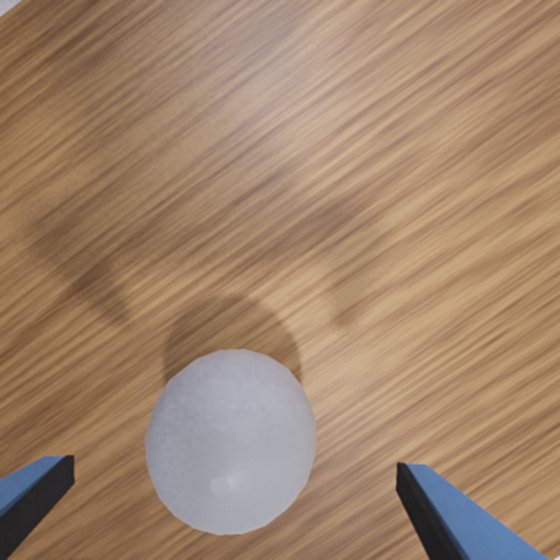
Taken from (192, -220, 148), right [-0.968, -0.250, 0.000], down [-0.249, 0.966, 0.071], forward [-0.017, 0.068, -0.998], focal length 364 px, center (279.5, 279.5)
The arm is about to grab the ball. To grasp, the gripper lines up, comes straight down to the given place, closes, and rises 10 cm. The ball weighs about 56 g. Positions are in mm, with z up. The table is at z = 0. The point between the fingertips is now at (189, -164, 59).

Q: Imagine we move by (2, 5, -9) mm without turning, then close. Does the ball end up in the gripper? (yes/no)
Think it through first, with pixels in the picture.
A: Open fingertips: (84, 462) and (373, 468)
Their height above the table: 50 mm
Way in: clear.
The fingers overlap it by 6 mm from their tips.
They meet a corner or a slope.
That's too steep for friction to hold.
Answer: no
